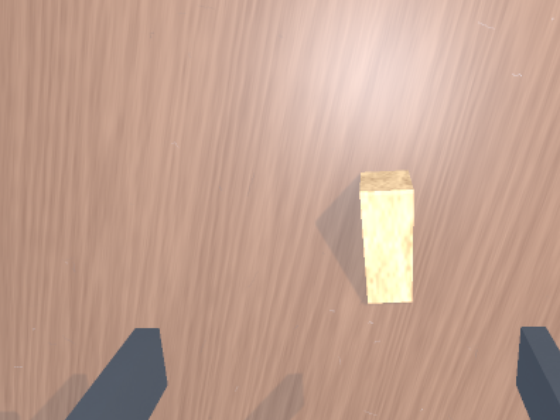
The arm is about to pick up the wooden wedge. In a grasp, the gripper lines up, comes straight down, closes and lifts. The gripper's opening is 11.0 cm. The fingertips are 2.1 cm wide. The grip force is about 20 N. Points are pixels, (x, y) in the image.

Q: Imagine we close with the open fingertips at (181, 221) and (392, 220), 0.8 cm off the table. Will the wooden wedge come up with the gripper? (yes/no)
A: no
